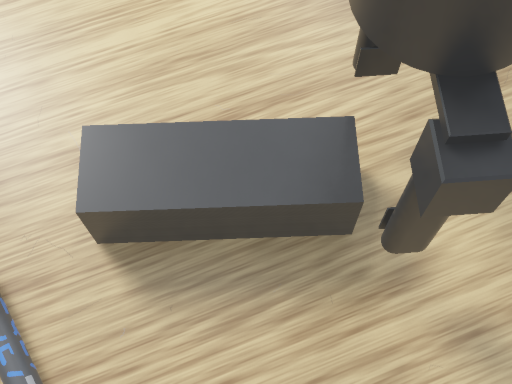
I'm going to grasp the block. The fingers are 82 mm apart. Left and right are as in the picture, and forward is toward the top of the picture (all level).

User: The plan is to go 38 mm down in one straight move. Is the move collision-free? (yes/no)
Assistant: yes
